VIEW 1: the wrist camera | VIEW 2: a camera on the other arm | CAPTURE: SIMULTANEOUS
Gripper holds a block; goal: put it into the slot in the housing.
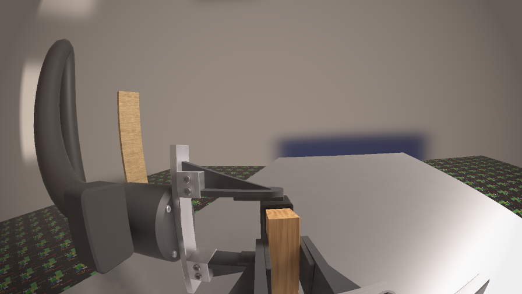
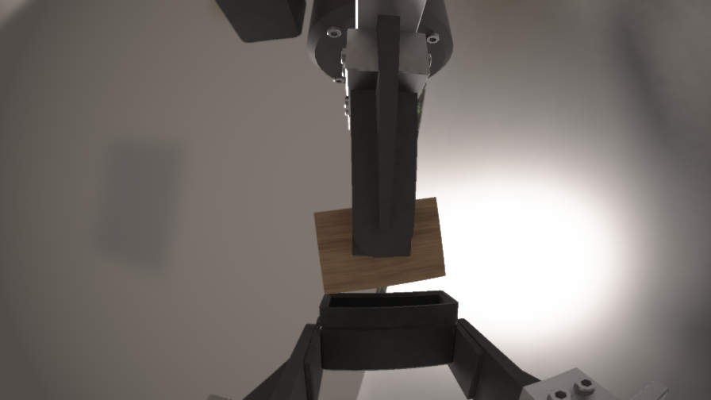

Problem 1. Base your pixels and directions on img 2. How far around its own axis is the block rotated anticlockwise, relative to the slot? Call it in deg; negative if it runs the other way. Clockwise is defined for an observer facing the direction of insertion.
0
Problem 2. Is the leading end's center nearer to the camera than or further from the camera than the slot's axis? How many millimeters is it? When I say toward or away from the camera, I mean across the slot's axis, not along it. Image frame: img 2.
0.0 mm
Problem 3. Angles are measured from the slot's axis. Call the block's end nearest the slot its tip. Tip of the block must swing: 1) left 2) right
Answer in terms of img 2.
1
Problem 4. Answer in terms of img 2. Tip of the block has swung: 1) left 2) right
2
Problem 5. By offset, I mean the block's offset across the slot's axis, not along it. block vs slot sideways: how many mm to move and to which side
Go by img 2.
1.4 mm, right
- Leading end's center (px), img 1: (278, 242)
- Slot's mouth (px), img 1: (277, 240)
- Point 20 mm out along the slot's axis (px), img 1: (280, 256)
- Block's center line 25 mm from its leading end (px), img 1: (284, 259)
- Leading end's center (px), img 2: (384, 282)
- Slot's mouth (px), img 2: (388, 299)
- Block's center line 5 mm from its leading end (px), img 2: (382, 268)
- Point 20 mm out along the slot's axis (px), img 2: (388, 243)
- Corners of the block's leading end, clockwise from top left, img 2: (328, 285), (434, 270), (446, 276), (324, 294)
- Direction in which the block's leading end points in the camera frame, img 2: [0.13, 0.99, -0.10]
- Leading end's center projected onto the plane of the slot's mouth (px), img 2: (384, 299)
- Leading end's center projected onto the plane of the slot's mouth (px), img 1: (277, 238)
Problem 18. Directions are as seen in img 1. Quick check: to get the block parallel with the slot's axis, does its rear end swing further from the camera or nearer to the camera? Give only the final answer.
Further
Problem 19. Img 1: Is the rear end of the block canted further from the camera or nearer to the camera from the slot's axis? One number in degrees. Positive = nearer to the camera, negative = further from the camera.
7
